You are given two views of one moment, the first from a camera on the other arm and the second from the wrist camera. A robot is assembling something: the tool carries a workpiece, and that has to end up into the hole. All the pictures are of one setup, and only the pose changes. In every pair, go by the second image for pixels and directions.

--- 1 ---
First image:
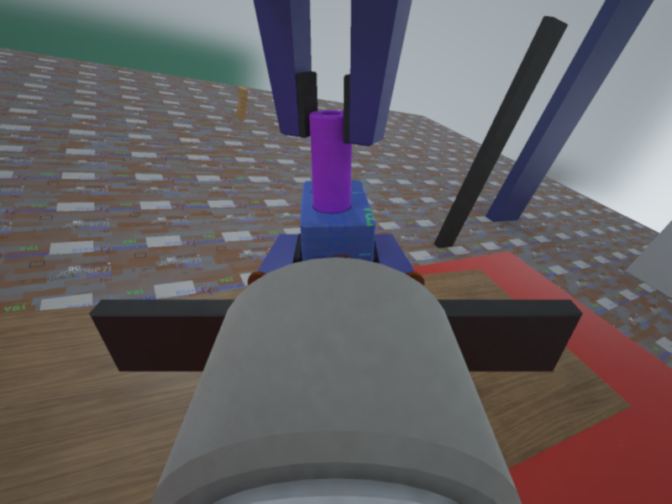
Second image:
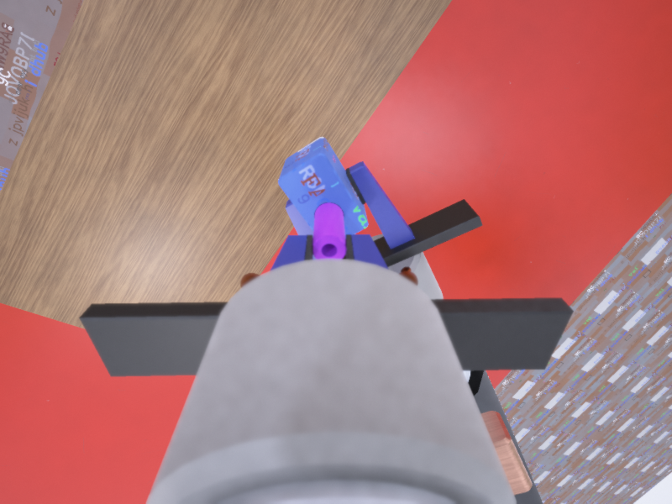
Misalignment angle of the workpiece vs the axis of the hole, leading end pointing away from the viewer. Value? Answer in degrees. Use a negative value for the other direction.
0.0

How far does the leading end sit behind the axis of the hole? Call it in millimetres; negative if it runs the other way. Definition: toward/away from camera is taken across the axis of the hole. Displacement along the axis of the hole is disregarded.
0.0

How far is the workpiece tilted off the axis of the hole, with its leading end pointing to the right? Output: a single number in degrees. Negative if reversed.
0.0

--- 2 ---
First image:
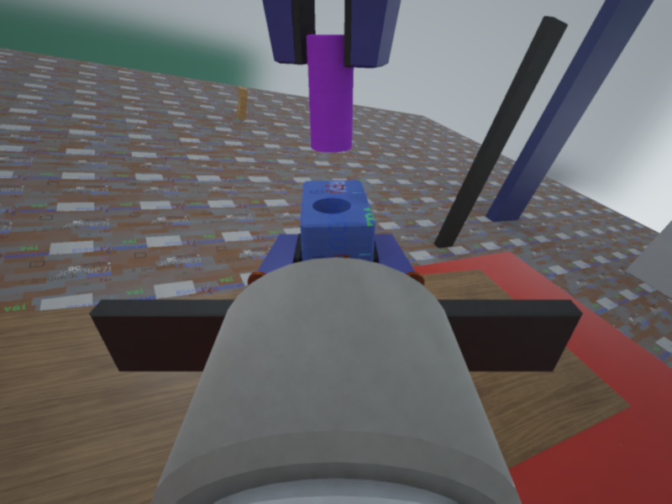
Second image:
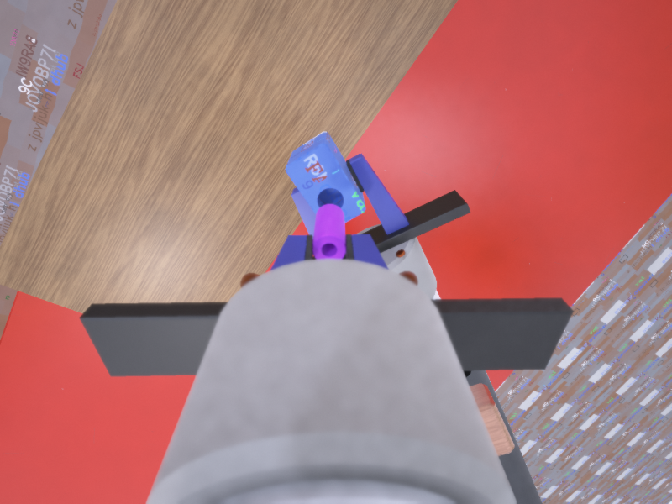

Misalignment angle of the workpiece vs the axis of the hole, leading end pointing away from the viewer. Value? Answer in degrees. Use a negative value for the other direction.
0.0

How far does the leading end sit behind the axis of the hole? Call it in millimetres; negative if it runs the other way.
+0.1

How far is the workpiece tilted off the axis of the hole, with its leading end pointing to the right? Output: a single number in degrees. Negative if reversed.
0.0

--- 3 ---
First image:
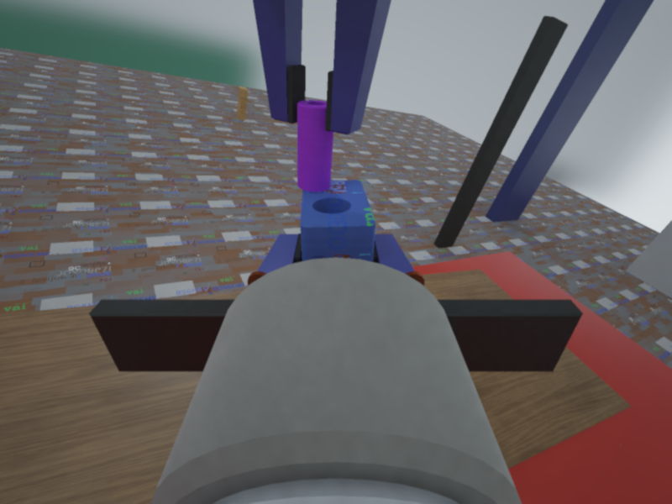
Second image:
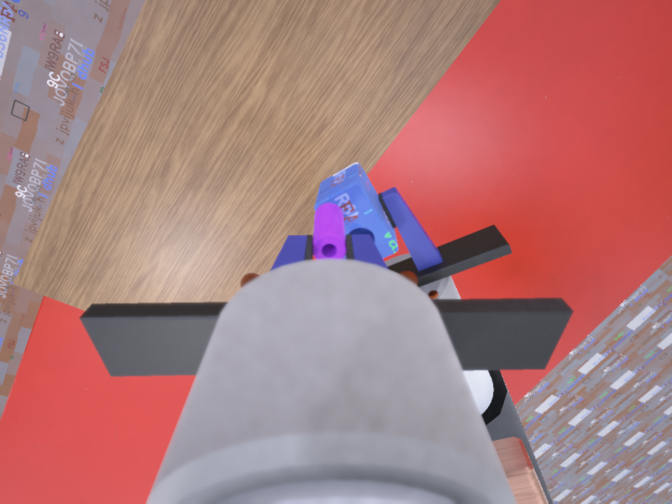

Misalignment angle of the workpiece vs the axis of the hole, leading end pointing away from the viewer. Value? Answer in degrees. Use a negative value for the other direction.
+0.3

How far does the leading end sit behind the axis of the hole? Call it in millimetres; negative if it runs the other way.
-11.4

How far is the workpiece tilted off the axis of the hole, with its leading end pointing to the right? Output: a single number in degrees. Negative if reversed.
-4.3
